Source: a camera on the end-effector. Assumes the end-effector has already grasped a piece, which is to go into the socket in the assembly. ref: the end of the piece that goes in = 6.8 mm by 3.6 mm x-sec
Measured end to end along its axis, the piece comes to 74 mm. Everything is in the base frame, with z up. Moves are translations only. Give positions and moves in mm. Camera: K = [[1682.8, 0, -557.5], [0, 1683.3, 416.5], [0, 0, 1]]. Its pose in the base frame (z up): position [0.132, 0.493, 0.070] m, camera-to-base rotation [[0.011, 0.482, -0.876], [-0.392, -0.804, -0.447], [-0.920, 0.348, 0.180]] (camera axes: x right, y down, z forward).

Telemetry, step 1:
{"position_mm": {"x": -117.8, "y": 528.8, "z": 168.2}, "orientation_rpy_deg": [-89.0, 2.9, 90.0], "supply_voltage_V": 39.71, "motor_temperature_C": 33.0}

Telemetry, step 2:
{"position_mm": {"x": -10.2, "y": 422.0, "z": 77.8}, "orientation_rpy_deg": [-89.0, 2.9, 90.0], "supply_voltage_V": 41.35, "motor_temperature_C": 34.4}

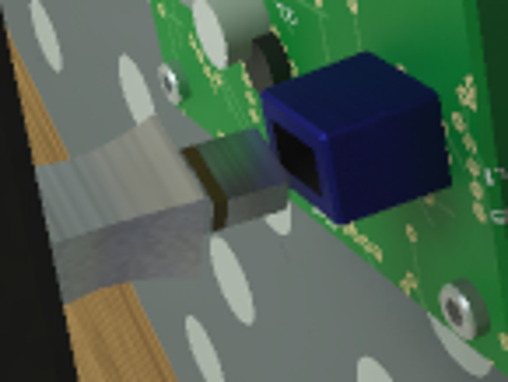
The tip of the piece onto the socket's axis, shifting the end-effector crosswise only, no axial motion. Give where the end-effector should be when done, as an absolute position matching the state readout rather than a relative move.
{"x": -7.7, "y": 423.4, "z": 77.8}
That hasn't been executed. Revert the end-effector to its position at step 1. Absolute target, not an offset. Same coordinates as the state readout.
{"x": -117.8, "y": 528.8, "z": 168.2}
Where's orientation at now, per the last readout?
[-89.0, 2.9, 90.0]
